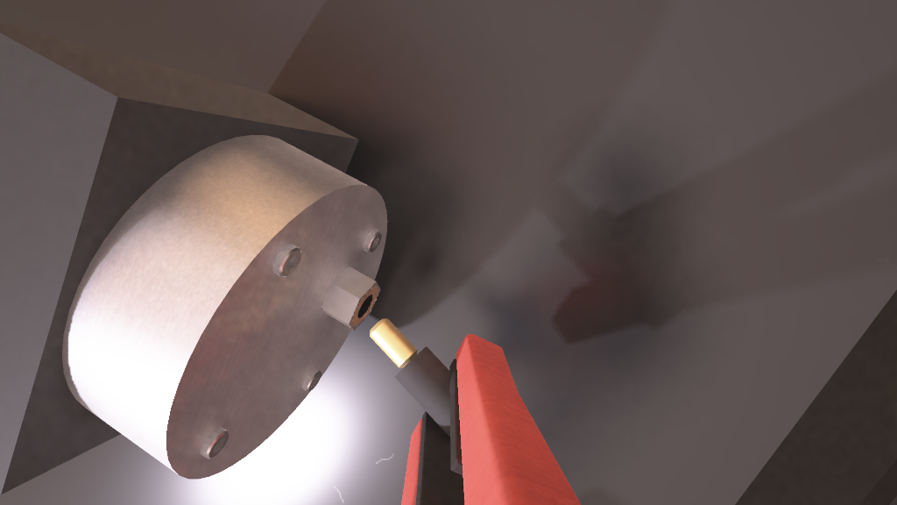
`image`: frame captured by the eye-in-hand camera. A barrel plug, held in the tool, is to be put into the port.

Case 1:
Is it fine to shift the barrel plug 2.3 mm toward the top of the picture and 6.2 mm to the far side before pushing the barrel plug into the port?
No. Swing the barrel plug's tail end 16.3 degrees toward the top of the picture and 7.8 degrees to the near side, pivoting on its tip. Then make that move, and guide it straight in.
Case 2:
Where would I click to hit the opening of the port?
(365, 306)
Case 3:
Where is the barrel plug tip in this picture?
(376, 324)
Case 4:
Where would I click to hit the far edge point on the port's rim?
(368, 308)
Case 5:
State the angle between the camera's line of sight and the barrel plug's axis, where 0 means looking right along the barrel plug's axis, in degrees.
83.7
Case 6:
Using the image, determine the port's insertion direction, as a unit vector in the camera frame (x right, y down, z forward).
[-0.86, -0.46, 0.21]
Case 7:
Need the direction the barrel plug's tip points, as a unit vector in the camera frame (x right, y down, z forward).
[-0.69, -0.71, 0.12]
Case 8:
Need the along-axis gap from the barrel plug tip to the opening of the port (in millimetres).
6.2
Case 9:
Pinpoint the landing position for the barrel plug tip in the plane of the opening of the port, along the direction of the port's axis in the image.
(353, 311)
